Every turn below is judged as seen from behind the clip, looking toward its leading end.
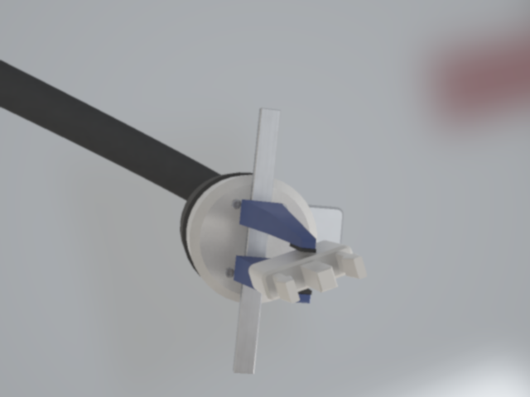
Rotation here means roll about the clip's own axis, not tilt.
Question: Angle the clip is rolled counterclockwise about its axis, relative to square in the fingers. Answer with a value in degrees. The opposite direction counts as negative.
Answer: -23
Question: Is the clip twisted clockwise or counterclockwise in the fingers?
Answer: Clockwise
